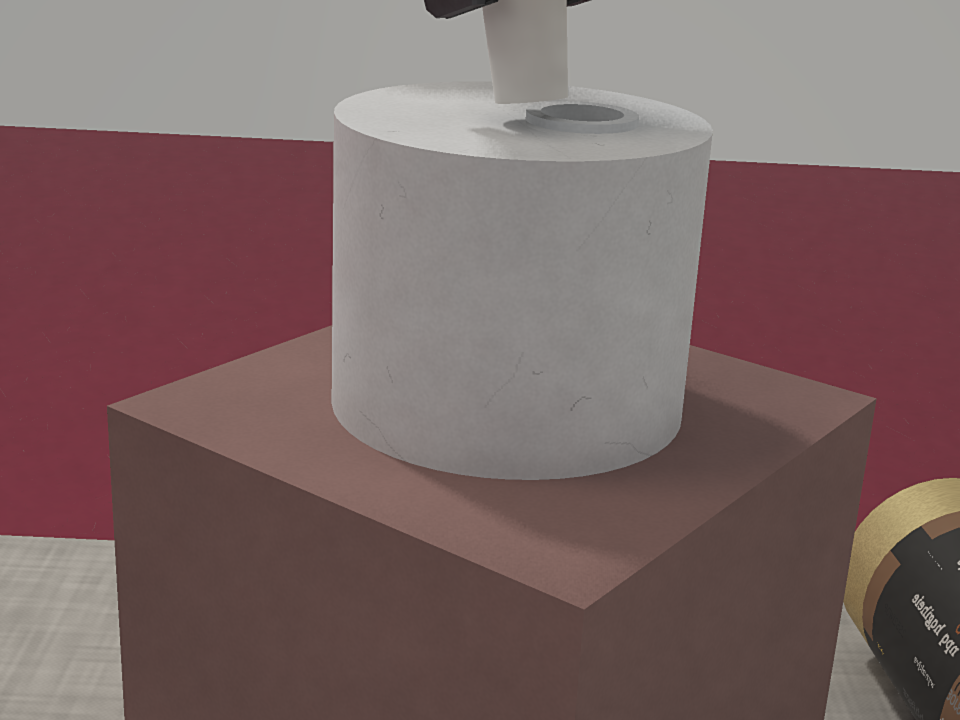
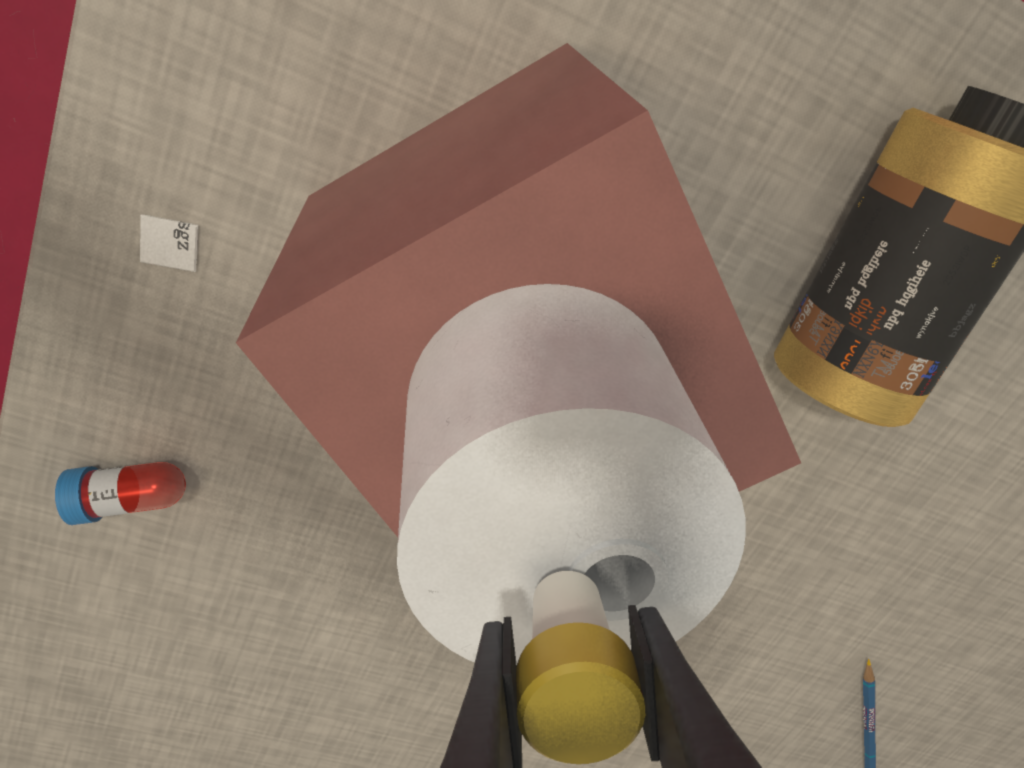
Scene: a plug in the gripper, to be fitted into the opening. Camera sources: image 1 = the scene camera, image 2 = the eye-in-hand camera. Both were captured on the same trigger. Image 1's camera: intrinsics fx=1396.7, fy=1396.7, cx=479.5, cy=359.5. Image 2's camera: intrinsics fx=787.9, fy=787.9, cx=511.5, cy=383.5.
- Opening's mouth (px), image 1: [582, 112]
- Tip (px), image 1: [531, 99]
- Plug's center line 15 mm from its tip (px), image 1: [525, 11]
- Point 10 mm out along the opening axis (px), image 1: [586, 56]
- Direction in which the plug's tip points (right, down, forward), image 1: [0.08, 0.97, 0.24]
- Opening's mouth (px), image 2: [617, 583]
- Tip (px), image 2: [566, 599]
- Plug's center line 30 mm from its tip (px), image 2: [581, 713]
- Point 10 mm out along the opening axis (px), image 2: [628, 622]
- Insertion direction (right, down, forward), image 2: [-0.08, -0.49, 0.87]
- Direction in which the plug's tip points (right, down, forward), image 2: [-0.01, -0.34, 0.94]
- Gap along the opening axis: 2.7 mm
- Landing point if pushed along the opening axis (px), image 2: [564, 589]
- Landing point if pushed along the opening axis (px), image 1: [530, 115]

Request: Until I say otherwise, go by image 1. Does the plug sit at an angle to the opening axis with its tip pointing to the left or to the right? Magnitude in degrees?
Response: Right, 8°

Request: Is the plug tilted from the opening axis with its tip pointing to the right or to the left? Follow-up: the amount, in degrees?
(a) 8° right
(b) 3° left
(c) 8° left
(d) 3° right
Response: a

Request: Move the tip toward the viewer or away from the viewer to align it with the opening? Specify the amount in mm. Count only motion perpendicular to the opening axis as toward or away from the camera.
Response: Away, 5.4 mm

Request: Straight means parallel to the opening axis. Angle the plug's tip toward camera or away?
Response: away

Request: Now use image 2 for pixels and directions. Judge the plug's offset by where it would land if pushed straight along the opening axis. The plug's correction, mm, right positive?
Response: 10.4 mm

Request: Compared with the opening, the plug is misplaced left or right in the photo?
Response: Left
